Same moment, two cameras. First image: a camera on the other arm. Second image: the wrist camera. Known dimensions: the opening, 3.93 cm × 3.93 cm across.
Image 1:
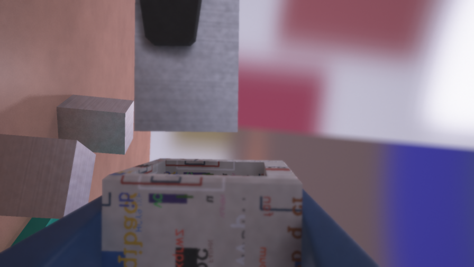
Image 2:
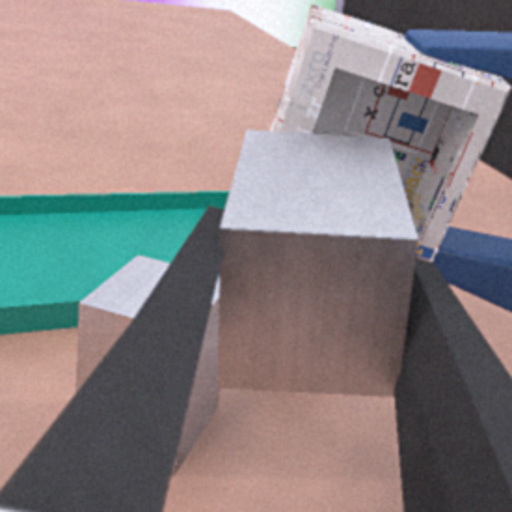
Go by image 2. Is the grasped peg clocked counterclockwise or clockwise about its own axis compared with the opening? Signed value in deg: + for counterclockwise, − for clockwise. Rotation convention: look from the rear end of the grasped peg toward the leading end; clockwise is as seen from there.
15
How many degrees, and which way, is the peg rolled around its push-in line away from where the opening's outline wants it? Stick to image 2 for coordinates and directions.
15° counterclockwise.
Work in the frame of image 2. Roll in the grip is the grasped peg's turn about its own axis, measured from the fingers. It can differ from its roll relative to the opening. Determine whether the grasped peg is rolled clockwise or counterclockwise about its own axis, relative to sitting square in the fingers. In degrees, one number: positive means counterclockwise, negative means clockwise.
12
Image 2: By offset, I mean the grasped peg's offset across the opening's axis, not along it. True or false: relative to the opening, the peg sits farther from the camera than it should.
True
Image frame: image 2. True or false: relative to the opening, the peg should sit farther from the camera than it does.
False
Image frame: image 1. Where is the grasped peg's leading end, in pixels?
[184, 131]
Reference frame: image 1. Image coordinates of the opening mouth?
[207, 166]
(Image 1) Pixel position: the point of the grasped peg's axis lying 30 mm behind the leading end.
[185, 52]
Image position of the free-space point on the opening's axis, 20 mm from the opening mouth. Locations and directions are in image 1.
[208, 107]
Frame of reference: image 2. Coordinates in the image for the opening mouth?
[381, 159]
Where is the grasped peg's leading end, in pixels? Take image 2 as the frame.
[313, 198]
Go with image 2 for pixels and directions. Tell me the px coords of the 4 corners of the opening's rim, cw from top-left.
[335, 67], [479, 114], [422, 242], [287, 201]
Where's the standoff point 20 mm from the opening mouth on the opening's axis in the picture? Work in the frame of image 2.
[388, 191]
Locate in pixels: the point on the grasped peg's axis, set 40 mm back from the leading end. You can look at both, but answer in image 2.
[313, 288]
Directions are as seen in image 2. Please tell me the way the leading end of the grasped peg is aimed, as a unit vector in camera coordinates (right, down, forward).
[0.00, -0.36, 0.93]
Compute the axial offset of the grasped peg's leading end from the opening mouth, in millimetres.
11.9 mm
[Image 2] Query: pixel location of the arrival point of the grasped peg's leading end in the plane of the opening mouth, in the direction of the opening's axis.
[313, 179]
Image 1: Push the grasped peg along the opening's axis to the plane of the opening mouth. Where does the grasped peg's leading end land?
[184, 161]
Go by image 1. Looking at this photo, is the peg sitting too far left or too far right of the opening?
It's sitting too far left.
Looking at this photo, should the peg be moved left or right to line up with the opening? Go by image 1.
It should be moved right.
